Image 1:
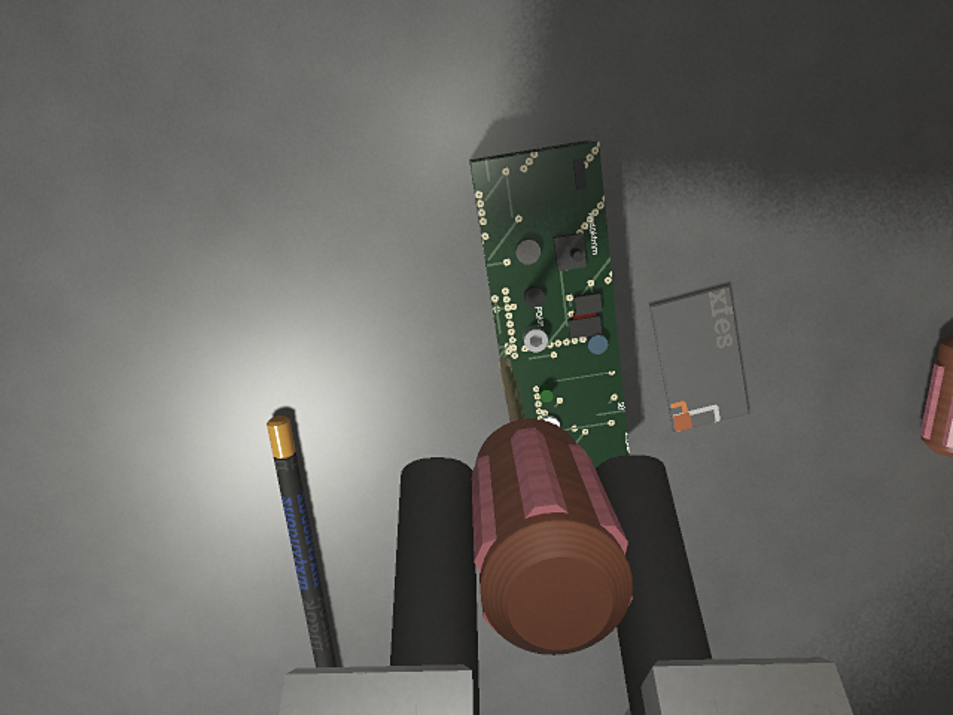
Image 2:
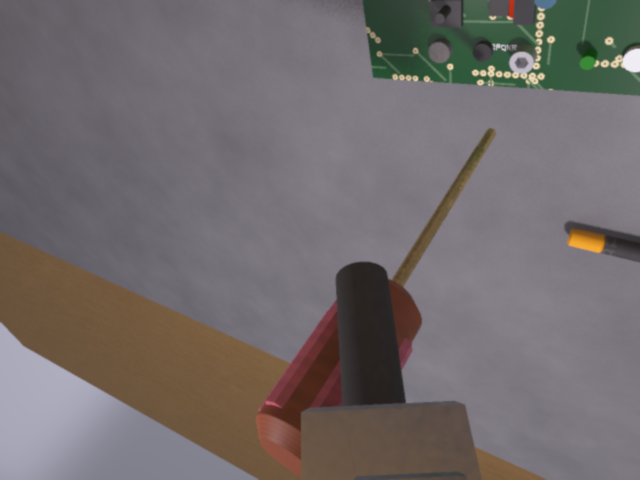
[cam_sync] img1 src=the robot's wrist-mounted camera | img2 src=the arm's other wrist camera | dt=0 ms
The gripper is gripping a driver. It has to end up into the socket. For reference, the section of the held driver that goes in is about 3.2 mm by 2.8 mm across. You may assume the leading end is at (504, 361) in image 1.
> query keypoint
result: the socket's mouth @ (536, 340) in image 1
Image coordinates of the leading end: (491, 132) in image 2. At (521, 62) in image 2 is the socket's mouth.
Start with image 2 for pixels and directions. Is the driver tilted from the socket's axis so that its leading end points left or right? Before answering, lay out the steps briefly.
Leading end at (491, 132)
50 mm back along its center line: (421, 245)
If it were straight, that would be at (433, 248)
The difference has a component of 12.1 px left
At about 4.24 px/mm, that's 12.1 / 4.24 = 2.9 mm
Its tail end leans asin(2.9 / 50) = 3° that way, so its leading end points right
Answer: right

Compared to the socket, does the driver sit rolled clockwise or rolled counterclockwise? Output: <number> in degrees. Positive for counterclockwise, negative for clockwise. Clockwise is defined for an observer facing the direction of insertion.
-9

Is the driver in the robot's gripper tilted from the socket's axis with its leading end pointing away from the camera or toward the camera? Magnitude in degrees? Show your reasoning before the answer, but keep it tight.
Leading end at (491, 132)
50 mm back along its center line: (421, 245)
If it were straight, that would be at (433, 248)
The difference has a component of 2.8 px away from the camera
At about 2.69 px/mm, that's 2.8 / 2.69 = 1.0 mm
Its tail end leans asin(1.0 / 50) = 1° that way, so its leading end points toward the camera
Answer: toward, 1°

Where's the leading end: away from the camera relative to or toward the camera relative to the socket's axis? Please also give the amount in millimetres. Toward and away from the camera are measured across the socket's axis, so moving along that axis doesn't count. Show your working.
Image 2: leading end at (491, 132), socket at (521, 62)
Image 1: leading end at (504, 361), socket at (536, 340)
Let g be the gap along the axis, d the offset away from image 2's camera, and s the offset to the right in image 2
s ≈ 1.3 mm
In image 2 it looks 20.1 mm out along the axis: 0.49 g + 0.87 d - 0.01 s = 20.1
In image 1 it looks 2.2 mm out along the axis: 0.31 g - 0.52 d + 0.8 s = 2.2
Solving: g = 21.9 mm, d = 10.8 mm
Answer: away, 10.8 mm
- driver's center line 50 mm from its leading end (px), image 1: (519, 427)
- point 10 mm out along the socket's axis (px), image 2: (513, 79)
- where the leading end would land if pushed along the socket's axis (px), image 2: (510, 93)
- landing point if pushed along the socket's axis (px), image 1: (499, 338)

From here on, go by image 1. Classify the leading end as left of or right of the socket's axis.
left

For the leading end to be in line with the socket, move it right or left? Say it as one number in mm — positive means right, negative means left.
10.1
